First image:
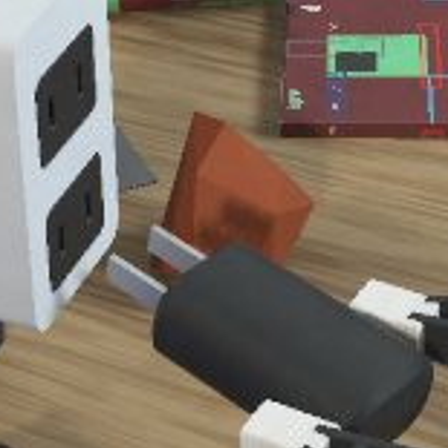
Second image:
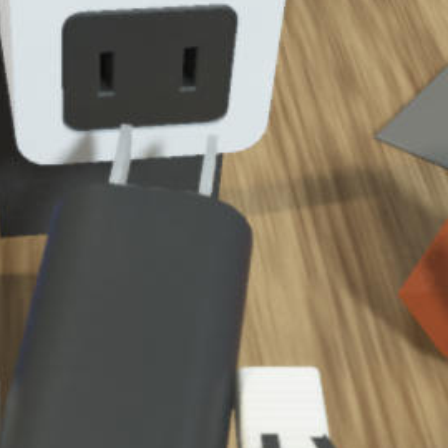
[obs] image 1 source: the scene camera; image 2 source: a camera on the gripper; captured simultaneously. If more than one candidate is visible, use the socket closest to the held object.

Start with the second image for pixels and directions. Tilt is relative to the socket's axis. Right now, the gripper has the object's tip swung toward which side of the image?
Right

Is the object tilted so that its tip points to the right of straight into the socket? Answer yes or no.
yes

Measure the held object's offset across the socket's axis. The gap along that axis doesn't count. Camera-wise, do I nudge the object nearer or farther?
nearer

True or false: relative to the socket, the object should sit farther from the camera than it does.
False

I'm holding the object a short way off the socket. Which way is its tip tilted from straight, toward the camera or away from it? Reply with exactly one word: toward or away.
toward

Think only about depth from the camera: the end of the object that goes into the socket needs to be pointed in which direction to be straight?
Away from the camera

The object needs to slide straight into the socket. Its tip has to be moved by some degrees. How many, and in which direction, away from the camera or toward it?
5 degrees, away from the camera.
